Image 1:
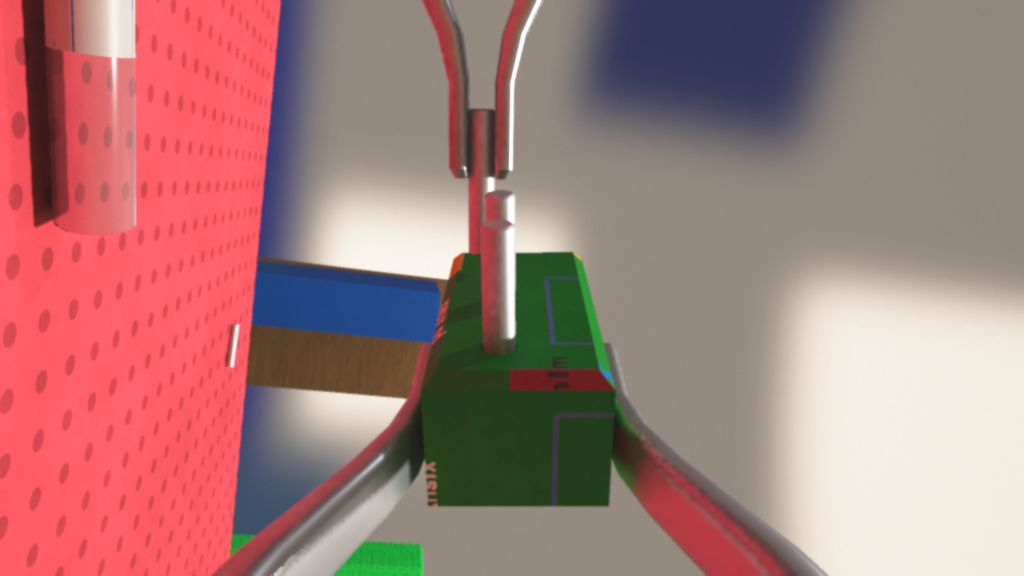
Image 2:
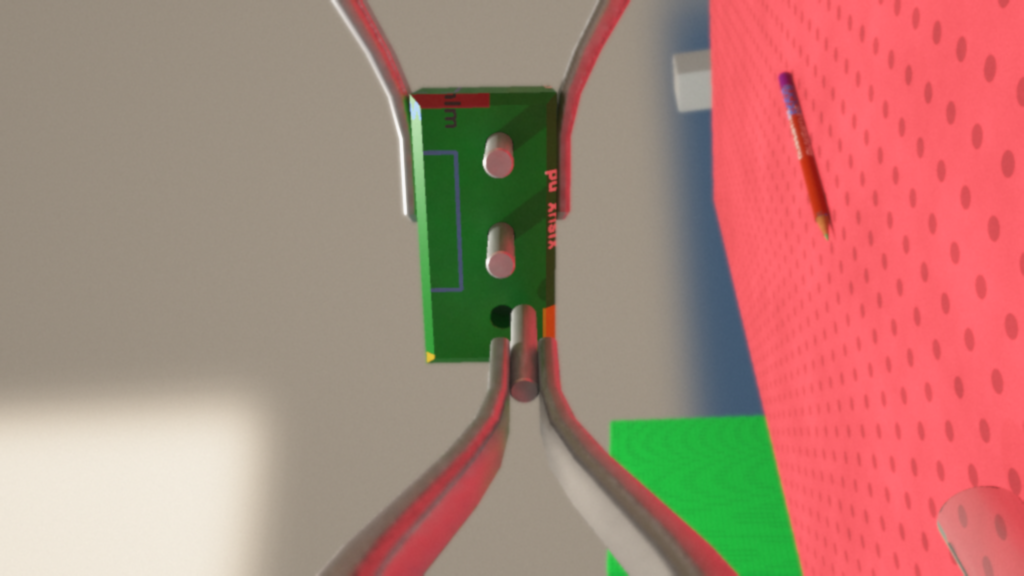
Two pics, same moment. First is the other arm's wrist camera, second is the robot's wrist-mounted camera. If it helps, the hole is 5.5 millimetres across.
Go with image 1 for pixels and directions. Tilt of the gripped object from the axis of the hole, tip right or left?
Left
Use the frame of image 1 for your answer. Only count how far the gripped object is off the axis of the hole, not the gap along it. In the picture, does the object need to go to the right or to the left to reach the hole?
It needs to go to the right.
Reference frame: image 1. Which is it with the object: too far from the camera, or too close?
Too close to the camera, 1.9 mm.
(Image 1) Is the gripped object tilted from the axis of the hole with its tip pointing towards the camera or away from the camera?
Towards
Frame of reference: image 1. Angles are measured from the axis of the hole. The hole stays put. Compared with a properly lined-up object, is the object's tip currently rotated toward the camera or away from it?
The tip is rotated 6° toward the camera.
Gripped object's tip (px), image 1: (481, 252)
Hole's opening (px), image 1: (503, 267)
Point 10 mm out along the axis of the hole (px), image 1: (502, 221)
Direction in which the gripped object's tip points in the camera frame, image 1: [-0.02, 0.96, 0.27]
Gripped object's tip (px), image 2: (523, 314)
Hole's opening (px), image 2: (502, 317)
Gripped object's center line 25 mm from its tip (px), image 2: (524, 380)
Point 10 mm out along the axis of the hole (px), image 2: (502, 335)
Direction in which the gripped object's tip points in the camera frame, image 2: [0.01, -0.43, 0.90]
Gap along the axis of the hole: 3.9 mm
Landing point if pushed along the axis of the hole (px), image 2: (523, 307)
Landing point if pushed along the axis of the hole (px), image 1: (481, 270)
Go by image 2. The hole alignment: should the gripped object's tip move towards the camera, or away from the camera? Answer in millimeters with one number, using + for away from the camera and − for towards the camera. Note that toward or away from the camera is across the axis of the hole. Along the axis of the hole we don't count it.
2.0
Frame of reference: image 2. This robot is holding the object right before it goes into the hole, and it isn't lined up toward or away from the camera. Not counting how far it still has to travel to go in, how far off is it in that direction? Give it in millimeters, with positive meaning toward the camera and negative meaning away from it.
+2.0 mm
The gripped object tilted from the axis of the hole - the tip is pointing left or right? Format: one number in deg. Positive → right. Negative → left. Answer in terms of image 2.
1
